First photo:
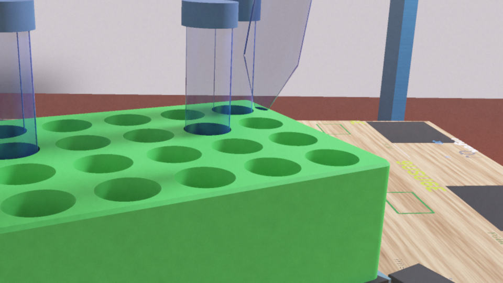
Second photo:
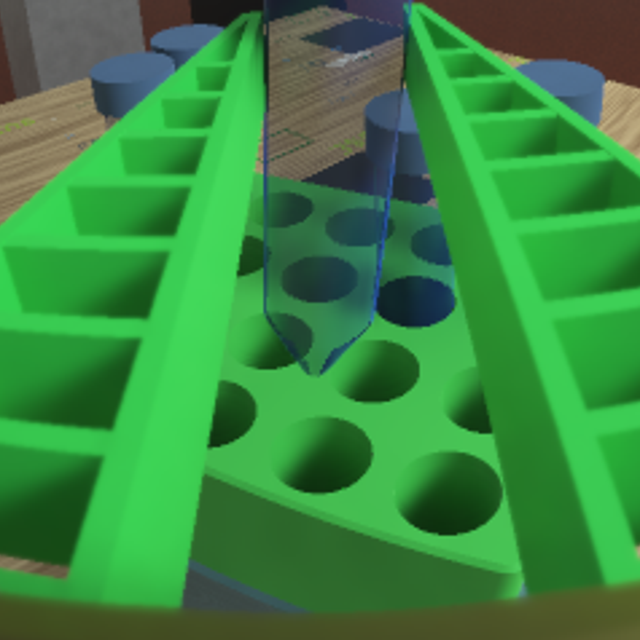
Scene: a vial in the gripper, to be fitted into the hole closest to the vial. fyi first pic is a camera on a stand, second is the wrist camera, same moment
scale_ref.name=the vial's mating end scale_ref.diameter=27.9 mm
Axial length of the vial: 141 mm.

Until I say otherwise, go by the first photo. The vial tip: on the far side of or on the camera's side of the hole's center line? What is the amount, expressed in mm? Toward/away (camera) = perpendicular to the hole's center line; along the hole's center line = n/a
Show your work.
The first photo: tip at (261, 108), hole at (272, 166)
The second photo: tip at (314, 366), hole at (320, 453)
Let g be the gap along the axis, d the offset away from the first photo's camera, and s the offset to the right in the first photo
s ≈ -7.2 mm
In the first photo it looks 29.1 mm out along the axis: 0.94 g + 0.33 d = 29.1
In the second photo it looks 0.0 mm across the axis (right is positive): 0.88 d + 0.48 s = 0.0
Solving: g = 29.6 mm, d = 3.9 mm
So: Far side, 3.9 mm
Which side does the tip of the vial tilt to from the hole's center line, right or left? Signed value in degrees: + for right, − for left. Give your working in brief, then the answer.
Tip at (261, 108)
50 mm back along its center line: (280, 9)
If it were straight, that would be at (266, 8)
The difference has a component of 14.7 px right
At about 2.06 px/mm, that's 14.7 / 2.06 = 7.1 mm
Its upper end leans asin(7.1 / 50) = 8° that way, so its tip points left
So: -8
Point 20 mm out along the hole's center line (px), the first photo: (274, 129)
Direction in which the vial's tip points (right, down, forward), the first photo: [-0.19, 0.95, 0.27]
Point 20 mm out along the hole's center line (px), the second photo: (317, 410)
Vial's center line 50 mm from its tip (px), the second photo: (324, 232)
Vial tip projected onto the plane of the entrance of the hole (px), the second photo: (319, 432)
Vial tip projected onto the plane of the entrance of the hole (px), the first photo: (258, 163)
